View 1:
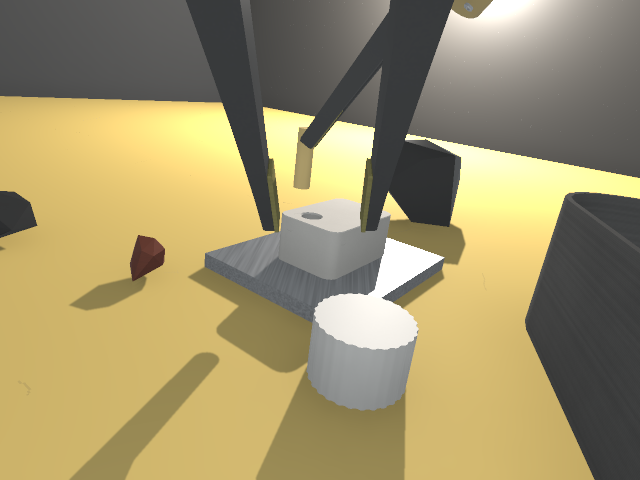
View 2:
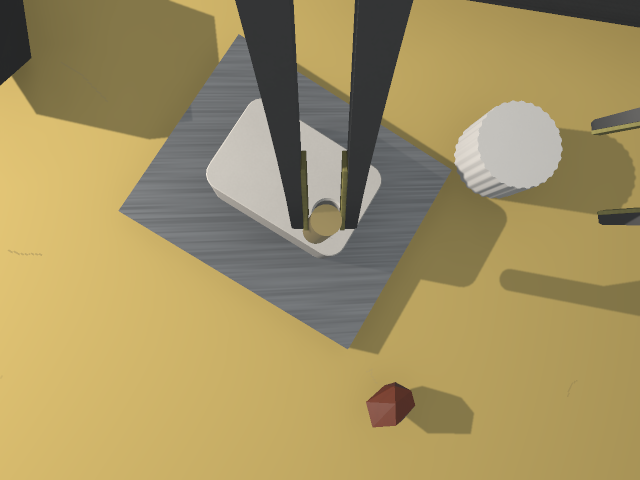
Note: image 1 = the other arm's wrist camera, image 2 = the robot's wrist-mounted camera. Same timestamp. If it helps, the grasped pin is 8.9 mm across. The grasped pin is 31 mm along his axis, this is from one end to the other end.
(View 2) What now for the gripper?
Shift the grasped pin 0.59 cm right and 0.78 cm up in the image. Then guide it straight in.
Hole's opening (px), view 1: [311, 215]
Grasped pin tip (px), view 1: [301, 187]
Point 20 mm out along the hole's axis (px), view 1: [315, 179]
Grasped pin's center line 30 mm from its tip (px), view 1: [307, 130]
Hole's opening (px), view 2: [327, 214]
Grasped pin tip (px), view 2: [315, 230]
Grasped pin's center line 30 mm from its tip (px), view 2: [325, 220]
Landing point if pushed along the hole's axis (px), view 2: [312, 234]
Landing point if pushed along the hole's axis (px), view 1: [299, 210]

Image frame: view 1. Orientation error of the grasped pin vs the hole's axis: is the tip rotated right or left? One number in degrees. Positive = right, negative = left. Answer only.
0
